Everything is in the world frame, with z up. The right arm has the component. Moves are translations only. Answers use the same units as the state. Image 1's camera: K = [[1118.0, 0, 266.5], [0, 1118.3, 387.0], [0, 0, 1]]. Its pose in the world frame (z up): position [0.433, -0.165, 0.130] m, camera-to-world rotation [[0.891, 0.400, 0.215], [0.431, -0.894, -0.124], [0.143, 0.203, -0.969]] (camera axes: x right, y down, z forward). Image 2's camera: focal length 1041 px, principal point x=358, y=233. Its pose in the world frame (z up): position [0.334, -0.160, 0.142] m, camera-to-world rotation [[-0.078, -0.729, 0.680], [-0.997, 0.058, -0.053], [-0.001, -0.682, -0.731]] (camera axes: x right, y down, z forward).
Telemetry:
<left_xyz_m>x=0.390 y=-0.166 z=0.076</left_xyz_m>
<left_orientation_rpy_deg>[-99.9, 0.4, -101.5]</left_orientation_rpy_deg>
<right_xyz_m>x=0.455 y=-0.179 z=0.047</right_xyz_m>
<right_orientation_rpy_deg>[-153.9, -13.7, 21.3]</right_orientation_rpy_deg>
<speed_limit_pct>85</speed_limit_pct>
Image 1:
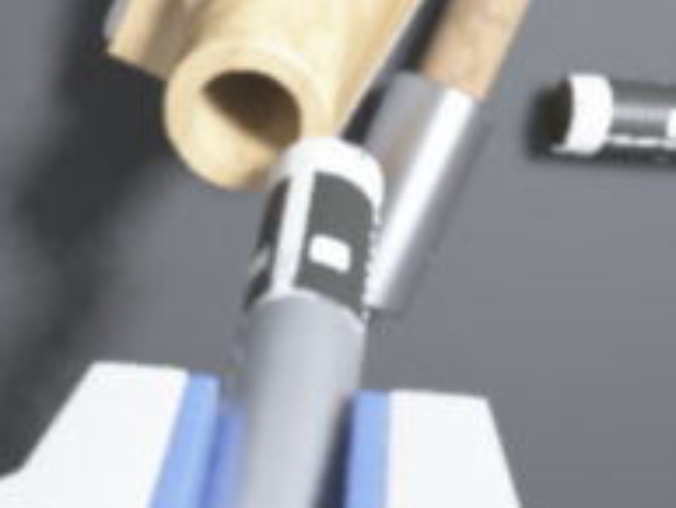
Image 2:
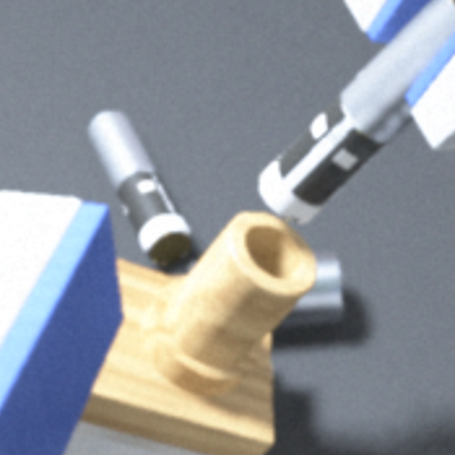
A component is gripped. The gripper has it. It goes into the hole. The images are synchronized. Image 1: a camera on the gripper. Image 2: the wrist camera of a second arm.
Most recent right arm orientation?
[-153.9, -13.7, 21.3]
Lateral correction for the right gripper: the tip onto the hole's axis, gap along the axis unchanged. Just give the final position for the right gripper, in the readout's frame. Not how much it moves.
x=0.446 y=-0.179 z=0.047
